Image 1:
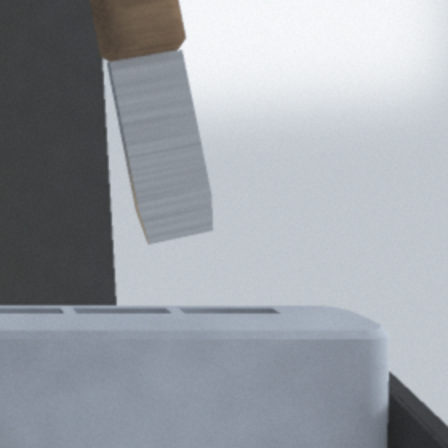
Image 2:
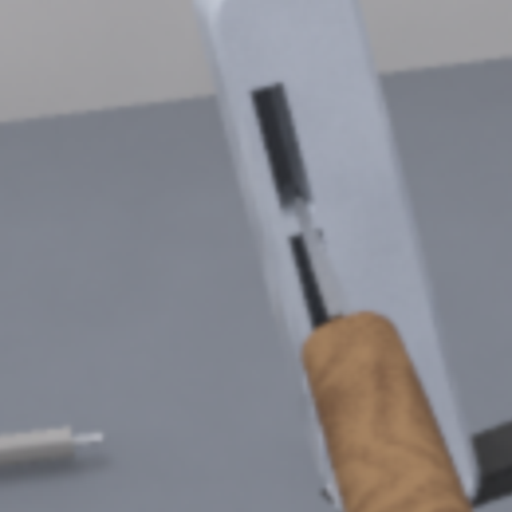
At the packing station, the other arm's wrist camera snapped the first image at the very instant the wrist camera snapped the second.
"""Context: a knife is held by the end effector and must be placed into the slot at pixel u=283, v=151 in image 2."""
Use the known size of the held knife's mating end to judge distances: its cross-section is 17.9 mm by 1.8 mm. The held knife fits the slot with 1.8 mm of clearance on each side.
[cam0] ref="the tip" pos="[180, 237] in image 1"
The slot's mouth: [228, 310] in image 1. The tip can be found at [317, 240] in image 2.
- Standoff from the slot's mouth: 16.7 mm
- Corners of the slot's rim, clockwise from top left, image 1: [177, 307], [270, 307], [281, 313], [185, 313]
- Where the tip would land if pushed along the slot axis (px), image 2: [301, 217]

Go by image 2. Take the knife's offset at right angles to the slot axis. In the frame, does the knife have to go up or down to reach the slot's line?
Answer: It has to go up in the frame.

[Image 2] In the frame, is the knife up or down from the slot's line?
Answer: It's down from the line in the frame.
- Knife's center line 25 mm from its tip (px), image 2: [342, 314]
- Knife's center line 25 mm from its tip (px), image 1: [159, 128]

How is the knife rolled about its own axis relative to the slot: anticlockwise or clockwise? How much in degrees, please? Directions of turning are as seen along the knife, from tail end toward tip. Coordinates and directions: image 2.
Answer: 10 deg anticlockwise
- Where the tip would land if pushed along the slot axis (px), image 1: [179, 310]

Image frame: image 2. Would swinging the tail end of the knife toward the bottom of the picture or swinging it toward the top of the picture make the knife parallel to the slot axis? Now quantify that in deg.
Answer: 11 deg up

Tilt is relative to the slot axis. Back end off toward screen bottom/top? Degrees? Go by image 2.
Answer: Toward screen bottom, 11°
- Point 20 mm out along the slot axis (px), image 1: [229, 222]
